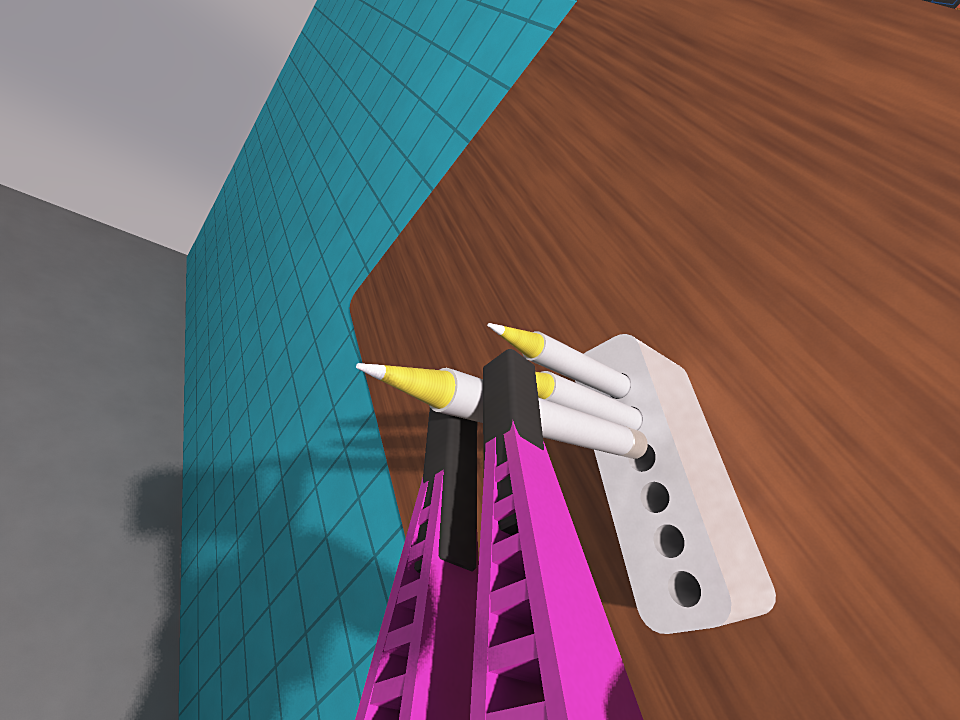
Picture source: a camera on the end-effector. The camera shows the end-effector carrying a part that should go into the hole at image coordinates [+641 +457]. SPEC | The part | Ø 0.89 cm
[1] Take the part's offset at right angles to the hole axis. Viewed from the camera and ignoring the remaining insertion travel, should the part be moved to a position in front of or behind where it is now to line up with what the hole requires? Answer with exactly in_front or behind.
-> behind

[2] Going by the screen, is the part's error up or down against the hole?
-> The error is up on the screen.
